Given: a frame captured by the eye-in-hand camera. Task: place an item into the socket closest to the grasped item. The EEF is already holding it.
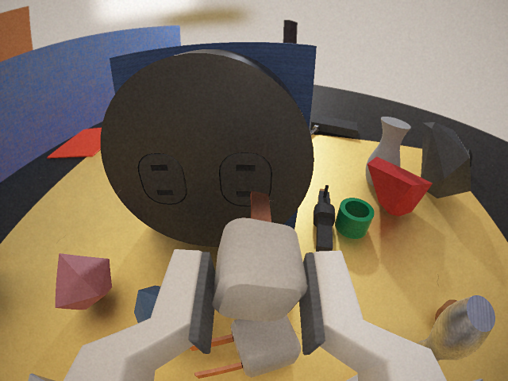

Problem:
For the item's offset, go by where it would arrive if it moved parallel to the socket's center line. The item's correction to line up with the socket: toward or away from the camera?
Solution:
Toward
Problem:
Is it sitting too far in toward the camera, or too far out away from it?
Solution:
Too far out away from it
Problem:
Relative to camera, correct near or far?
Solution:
Near
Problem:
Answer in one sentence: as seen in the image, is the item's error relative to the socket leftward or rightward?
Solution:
Its error is rightward.
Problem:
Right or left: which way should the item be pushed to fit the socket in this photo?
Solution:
It should be pushed to the left.
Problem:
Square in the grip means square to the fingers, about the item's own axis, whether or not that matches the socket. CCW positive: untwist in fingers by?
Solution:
+16°
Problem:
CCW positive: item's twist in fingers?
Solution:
-16°
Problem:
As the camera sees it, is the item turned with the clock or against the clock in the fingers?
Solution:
with
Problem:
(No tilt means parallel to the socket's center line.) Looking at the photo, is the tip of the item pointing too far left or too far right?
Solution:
It's pointing too far left.
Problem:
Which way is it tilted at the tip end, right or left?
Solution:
left
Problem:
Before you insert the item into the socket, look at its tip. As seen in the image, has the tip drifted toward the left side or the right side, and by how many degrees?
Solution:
The left side, 2 degrees
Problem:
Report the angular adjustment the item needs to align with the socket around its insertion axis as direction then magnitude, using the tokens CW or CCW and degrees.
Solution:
CCW 15
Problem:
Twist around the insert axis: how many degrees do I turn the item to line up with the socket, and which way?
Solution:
15°, counterclockwise
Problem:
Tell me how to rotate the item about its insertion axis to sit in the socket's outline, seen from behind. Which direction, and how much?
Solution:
Counterclockwise, 15 degrees
